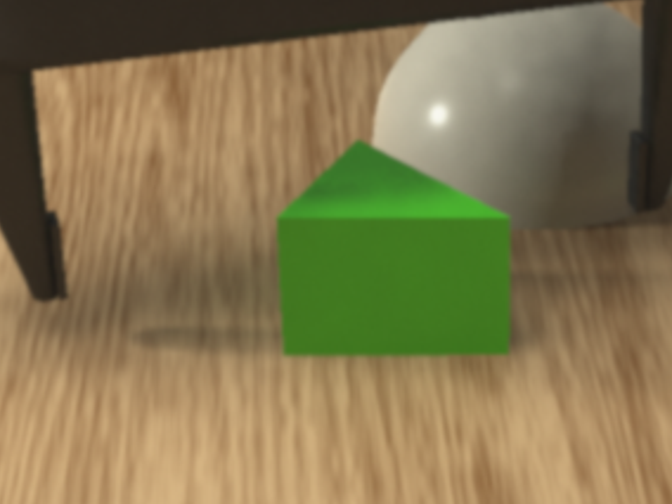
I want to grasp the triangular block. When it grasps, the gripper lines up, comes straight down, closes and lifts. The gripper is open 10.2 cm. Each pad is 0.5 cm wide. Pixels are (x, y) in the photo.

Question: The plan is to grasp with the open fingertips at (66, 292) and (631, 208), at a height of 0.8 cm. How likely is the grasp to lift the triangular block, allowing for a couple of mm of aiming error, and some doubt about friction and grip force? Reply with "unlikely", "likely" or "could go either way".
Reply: could go either way
